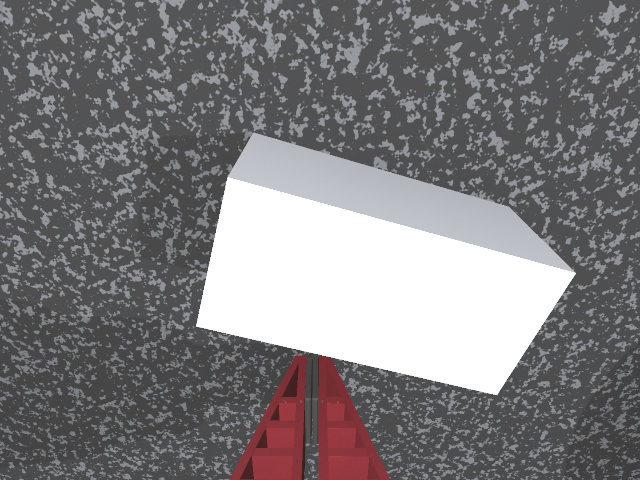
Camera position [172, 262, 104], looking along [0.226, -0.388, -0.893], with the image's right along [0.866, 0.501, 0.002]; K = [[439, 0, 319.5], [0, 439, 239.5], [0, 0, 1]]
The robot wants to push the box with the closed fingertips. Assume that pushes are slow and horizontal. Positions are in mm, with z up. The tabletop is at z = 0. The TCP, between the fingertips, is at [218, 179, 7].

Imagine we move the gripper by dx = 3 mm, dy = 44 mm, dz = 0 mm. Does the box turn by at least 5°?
Yes.

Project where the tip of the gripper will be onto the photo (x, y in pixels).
[407, 272]

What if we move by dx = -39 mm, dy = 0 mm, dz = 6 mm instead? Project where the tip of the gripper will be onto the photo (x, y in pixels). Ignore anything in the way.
[181, 339]

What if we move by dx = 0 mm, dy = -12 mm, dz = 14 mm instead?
[290, 442]
